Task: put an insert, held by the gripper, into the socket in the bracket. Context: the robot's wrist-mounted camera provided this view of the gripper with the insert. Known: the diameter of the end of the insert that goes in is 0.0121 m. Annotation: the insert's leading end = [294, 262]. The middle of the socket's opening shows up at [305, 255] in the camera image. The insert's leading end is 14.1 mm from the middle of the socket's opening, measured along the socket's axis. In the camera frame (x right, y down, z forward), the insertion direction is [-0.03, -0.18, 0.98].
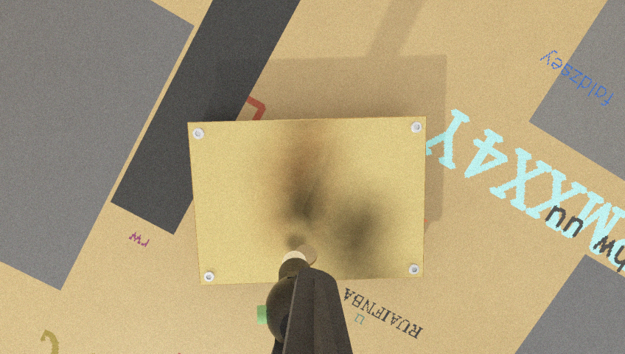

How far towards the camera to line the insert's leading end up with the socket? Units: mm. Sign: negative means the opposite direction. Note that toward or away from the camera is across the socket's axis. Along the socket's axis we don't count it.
-1.8

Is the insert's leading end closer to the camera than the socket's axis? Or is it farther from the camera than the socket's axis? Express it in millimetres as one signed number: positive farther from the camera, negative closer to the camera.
-1.8

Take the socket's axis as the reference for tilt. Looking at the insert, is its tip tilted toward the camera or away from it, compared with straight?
away

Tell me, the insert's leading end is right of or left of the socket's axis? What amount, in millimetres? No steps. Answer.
5.7 mm left
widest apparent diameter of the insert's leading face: 23 px
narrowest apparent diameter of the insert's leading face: 22 px
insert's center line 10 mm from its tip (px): [294, 267]
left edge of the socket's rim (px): [293, 255]
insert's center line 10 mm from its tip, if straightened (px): [294, 270]
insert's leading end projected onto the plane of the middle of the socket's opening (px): [294, 252]
